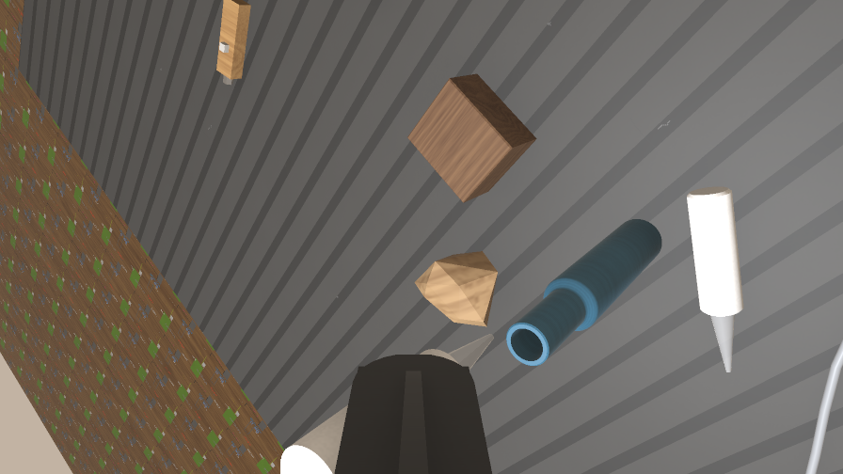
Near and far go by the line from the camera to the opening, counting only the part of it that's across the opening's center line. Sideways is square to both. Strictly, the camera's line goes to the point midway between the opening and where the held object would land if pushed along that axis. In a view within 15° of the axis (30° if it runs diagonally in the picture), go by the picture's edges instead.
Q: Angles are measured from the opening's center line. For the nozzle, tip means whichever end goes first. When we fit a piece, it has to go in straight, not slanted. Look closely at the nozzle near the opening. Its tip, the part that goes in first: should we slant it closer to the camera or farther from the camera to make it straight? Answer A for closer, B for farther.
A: A
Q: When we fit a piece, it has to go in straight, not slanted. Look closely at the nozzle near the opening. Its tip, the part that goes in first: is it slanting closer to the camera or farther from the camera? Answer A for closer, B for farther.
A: B
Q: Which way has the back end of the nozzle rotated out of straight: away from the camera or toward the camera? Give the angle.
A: Toward the camera, 5°
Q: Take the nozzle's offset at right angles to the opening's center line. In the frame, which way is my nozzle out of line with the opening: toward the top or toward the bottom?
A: top
